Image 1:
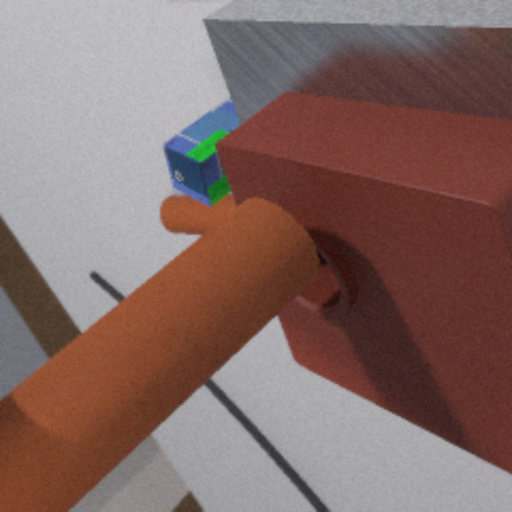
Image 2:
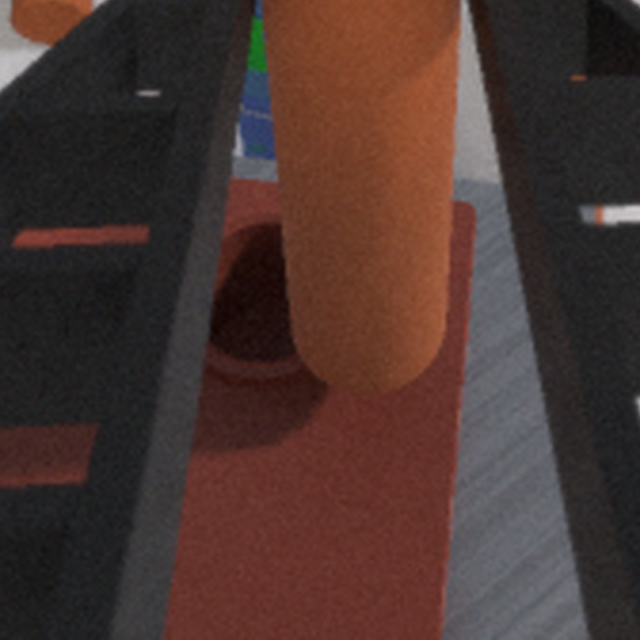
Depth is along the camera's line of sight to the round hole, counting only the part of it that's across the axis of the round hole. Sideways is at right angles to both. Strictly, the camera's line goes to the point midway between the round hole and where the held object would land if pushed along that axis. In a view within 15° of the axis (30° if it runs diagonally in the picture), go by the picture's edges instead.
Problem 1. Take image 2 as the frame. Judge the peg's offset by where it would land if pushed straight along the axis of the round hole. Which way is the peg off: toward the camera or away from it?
Toward the camera, 11 mm.
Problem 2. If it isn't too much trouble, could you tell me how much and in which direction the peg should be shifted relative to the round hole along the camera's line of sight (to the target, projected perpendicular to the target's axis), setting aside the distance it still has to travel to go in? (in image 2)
11 mm away from the camera
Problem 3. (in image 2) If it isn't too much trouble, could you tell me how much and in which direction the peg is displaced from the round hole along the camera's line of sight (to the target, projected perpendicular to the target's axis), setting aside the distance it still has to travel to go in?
11 mm toward the camera
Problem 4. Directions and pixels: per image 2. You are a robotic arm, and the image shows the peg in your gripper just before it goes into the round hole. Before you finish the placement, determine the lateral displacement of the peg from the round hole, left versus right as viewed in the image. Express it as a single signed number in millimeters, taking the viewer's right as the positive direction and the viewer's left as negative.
+15 mm
